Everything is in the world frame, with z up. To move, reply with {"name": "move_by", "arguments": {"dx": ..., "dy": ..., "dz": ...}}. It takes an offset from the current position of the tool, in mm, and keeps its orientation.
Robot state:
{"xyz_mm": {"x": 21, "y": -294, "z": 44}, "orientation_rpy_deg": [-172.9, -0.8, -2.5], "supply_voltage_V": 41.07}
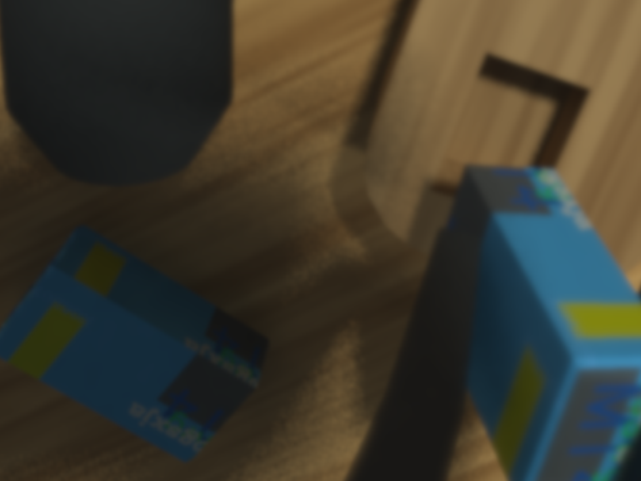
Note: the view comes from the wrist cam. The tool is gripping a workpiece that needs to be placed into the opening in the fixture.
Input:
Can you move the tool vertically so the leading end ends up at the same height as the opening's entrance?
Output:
{"name": "move_by", "arguments": {"dx": 0, "dy": 0, "dz": -10}}

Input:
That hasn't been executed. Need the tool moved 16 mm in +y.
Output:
{"name": "move_by", "arguments": {"dx": 0, "dy": 16, "dz": 0}}
